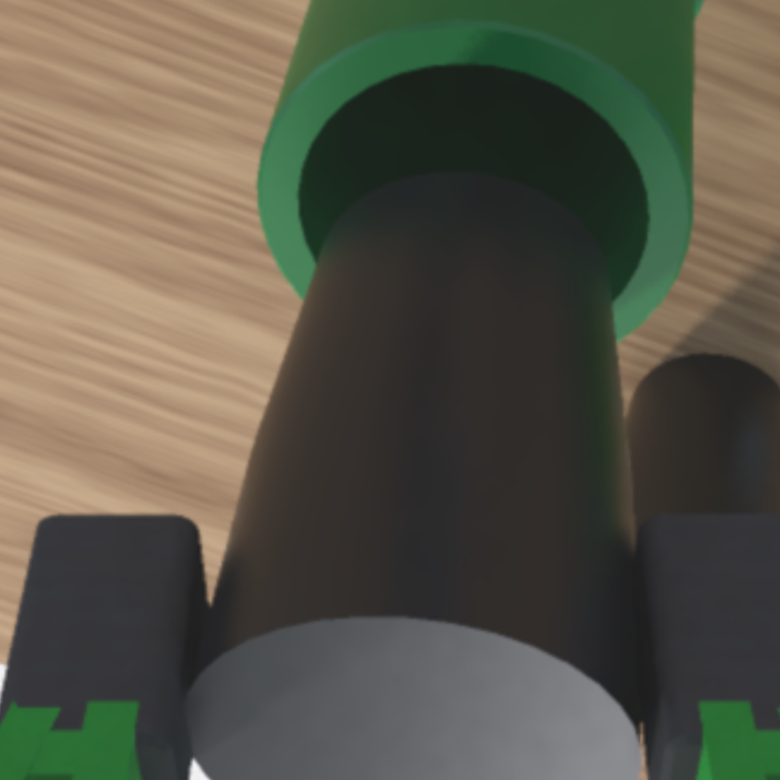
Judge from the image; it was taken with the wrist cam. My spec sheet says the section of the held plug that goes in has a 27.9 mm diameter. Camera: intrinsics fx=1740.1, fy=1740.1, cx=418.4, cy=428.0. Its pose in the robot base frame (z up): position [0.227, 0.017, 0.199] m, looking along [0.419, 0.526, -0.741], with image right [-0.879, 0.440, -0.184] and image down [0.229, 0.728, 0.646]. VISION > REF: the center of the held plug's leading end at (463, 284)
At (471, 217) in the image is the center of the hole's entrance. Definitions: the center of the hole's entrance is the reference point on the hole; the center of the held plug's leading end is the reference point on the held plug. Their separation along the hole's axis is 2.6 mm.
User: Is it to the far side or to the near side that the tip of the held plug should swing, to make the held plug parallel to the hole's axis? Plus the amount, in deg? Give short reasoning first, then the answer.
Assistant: If it were straight, the held plug would be seen about 39° from end-on
It's seen about 44° from end-on
Its tail end leans 44 - 39 = 5° to the far side, so its tip points to the near side
Final answer: 5° to the far side
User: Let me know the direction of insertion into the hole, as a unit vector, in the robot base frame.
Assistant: [0.05, -0.06, -1.00]
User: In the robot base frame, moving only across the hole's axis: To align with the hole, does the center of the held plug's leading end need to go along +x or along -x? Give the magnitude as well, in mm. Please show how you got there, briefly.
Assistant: Move right ≈ -0.2 mm, along [-0.84, 0.54, -0.07]
Move to the far side ≈ -4.8 mm, along [0.55, 0.84, -0.03]
x: -0.2 × -0.84 + -4.8 × 0.55 = -2.5 mm
Final answer: 2.5 mm -x
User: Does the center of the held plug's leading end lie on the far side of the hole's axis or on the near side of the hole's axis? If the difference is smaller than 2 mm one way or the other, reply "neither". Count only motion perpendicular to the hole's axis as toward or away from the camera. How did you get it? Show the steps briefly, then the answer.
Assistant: Tip at (463, 284), hole at (471, 217)
Gap along the axis ≈ 2.6 mm
Pushed straight in, it lands at (466, 264)
Its miss has a component of 47.1 px to the far side
Scale that way ≈ 9.91 px/mm
Offset = 47.1 / 9.91 = 4.8 mm
Final answer: far side
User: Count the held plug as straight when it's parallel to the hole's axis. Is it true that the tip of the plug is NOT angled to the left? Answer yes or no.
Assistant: no
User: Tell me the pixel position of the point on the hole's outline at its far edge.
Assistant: (450, 349)
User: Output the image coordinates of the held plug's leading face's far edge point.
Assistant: (447, 382)
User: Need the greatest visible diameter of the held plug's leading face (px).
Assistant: 290
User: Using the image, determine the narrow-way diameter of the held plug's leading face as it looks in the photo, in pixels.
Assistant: 209
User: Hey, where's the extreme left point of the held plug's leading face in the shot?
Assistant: (319, 264)
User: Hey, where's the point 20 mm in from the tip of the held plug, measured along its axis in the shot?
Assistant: (441, 473)
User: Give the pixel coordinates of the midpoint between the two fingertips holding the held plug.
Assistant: (418, 566)
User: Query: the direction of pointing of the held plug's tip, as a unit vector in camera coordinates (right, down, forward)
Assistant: [0.10, -0.75, 0.66]
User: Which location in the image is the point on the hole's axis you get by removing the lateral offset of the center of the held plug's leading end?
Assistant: (468, 237)
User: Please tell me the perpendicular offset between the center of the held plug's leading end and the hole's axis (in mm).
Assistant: 4.8
